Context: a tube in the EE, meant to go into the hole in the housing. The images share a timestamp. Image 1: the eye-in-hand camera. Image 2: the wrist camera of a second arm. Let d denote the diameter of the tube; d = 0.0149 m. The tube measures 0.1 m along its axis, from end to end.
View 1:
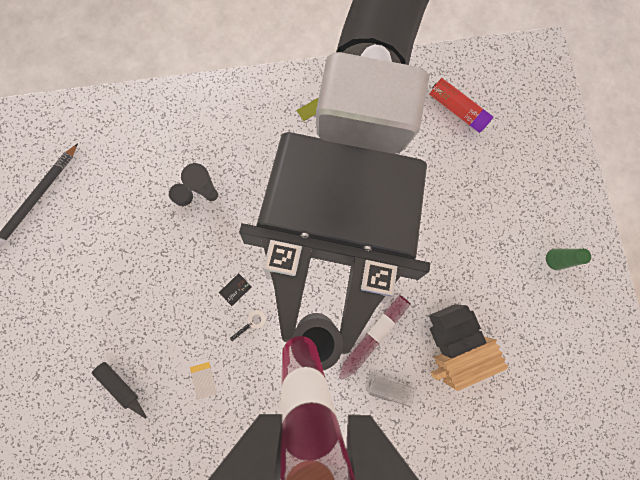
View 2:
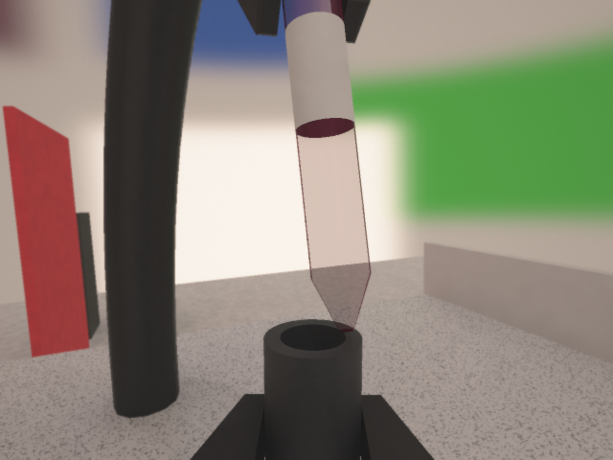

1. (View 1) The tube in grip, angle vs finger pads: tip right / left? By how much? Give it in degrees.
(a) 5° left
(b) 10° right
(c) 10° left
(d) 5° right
a
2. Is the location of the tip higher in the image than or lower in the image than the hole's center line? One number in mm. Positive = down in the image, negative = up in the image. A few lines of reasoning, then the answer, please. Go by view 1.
Tip at [298, 344], hole at [317, 344]
Gap along the axis ≈ 1.0 mm
Pushed straight in, it lands at [298, 344]
Its miss has a component of 0.5 px up in the image
Scale that way ≈ 2.26 px/mm
Offset = 0.5 / 2.26 = 0.2 mm
So: -0.2
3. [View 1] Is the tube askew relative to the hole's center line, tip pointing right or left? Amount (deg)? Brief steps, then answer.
Tip at [298, 344]
50 mm back along its center line: [304, 390]
If it were straight, that would be at [293, 365]
The difference has a component of 11.6 px right
At about 3.12 px/mm, that's 11.6 / 3.12 = 3.7 mm
Its tail end leans asin(3.7 / 50) = 4° that way, so its tip points left
So: 4° left
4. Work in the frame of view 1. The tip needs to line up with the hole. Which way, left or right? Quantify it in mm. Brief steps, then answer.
Tip at [298, 344], hole at [317, 344]
Gap along the axis ≈ 1.0 mm
Pushed straight in, it lands at [298, 344]
Its miss has a component of 18.4 px left
Scale that way ≈ 2.2 px/mm
Offset = 18.4 / 2.2 = 8.4 mm
So: 8.4 mm right
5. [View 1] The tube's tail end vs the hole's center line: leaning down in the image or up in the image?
down
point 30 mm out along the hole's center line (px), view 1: [318, 355]
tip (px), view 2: [346, 330]
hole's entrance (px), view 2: [312, 336]
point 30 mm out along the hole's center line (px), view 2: [313, 212]
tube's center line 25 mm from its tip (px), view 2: [335, 228]
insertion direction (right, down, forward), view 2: [0.00, 0.99, 0.10]
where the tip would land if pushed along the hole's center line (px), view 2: [346, 334]
